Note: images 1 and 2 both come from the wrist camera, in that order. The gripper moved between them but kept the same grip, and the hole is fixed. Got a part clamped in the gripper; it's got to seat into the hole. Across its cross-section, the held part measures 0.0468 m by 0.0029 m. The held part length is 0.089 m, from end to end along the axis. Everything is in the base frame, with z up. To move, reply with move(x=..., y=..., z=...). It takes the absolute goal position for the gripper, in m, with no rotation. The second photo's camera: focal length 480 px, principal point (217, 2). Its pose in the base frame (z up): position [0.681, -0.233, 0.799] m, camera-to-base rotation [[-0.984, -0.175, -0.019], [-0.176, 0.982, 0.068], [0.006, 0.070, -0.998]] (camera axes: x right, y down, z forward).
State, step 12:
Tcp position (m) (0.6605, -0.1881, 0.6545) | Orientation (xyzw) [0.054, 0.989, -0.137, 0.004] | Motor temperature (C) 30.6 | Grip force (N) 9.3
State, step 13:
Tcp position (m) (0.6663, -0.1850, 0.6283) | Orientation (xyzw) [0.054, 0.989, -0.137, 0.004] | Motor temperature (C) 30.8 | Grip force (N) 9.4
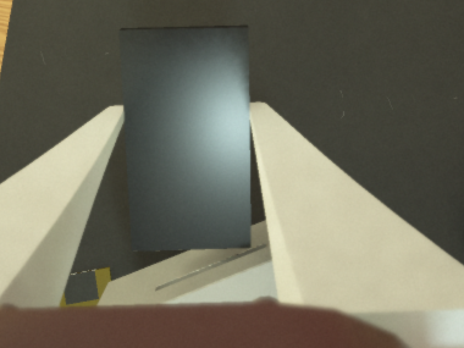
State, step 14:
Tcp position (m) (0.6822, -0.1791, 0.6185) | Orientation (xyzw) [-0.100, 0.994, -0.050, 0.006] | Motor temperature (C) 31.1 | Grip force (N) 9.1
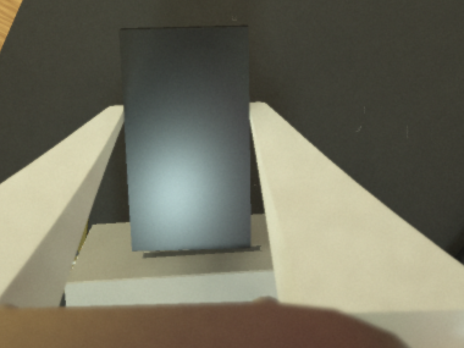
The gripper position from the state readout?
(0.6822, -0.1791, 0.6185)
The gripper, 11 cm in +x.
move(x=0.7922, y=-0.1791, z=0.6185)
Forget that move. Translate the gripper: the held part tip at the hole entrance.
move(x=0.6774, y=-0.1751, z=0.6133)
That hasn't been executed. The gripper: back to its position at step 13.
move(x=0.6663, y=-0.1850, z=0.6283)
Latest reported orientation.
[-0.100, 0.994, -0.050, 0.006]
